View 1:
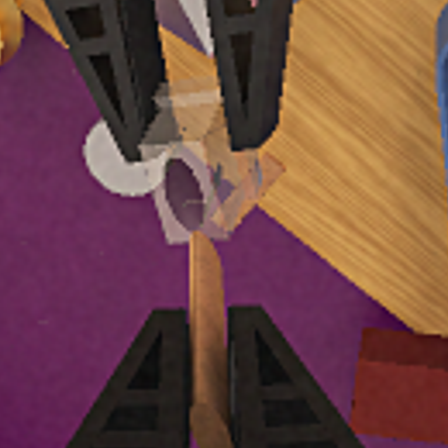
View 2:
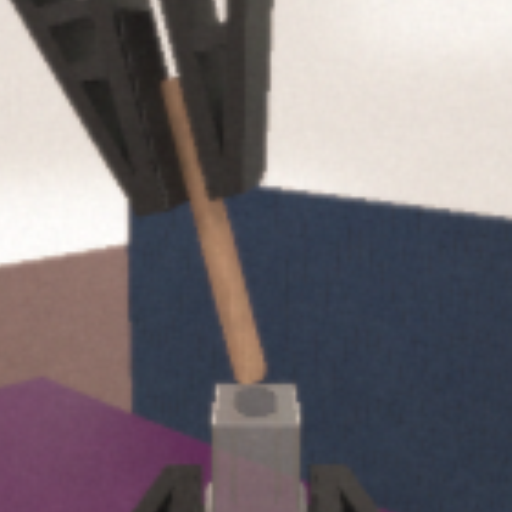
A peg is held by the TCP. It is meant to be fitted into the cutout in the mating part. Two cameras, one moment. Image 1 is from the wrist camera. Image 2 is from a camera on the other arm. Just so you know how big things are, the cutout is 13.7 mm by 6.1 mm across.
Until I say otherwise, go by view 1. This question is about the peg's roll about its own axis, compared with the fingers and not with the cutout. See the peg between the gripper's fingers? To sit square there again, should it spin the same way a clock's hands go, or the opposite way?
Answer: It should spin the same way as a clock's hands, by 15°.

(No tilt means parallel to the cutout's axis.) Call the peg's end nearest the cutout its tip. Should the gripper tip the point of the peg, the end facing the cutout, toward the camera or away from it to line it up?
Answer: Toward the camera

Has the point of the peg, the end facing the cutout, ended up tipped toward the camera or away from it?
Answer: Away from it

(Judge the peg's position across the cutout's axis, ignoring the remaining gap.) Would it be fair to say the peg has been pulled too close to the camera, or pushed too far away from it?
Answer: pushed

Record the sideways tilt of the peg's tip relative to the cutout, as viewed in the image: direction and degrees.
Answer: Left, 12°

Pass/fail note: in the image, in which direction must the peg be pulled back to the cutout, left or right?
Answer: Left
